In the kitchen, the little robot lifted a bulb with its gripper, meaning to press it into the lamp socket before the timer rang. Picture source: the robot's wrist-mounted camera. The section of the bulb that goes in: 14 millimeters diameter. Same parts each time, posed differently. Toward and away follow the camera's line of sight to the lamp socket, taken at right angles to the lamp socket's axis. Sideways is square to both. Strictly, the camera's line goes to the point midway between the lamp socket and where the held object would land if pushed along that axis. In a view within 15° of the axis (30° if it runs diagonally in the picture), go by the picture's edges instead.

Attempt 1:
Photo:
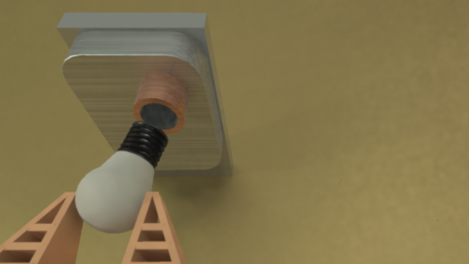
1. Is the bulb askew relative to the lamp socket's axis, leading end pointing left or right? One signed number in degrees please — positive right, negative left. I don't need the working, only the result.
+12

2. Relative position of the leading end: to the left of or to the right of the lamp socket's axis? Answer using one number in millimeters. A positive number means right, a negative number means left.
-1.5

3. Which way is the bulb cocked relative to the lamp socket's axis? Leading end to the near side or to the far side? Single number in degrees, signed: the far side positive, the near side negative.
-9

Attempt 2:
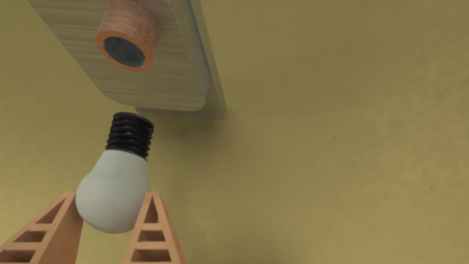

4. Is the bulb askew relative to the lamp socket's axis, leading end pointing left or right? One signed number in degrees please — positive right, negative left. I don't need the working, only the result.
-3

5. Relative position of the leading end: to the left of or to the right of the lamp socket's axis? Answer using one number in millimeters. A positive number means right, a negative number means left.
+9.5

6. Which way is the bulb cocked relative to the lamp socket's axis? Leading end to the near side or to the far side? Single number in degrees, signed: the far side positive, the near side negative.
-5

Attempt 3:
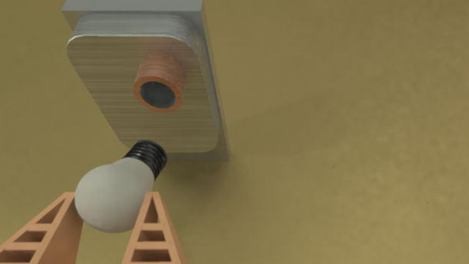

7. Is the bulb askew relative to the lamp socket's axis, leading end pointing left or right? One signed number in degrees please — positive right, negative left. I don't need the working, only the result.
+16

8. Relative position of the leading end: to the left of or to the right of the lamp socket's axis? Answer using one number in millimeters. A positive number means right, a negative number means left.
+2.6

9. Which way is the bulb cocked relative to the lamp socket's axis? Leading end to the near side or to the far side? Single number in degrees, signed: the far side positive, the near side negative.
+15

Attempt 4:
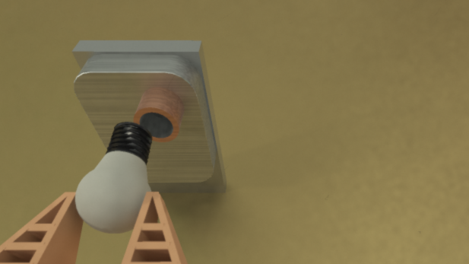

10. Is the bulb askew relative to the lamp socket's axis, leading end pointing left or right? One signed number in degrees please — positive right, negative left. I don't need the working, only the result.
-4

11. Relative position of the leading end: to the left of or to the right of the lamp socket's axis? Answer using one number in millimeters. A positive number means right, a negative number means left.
-7.0

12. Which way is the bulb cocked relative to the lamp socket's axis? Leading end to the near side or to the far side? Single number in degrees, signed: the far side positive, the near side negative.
-6

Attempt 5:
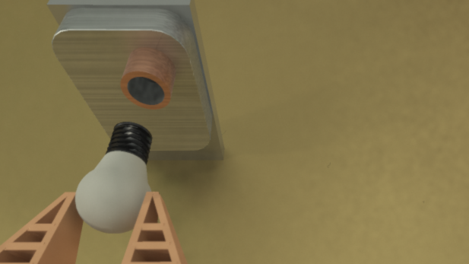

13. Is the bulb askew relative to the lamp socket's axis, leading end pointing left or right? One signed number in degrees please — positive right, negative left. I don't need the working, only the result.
0

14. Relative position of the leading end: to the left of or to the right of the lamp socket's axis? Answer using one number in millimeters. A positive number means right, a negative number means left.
-0.2

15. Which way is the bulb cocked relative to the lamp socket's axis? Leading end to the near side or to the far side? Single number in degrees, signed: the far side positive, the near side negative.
0
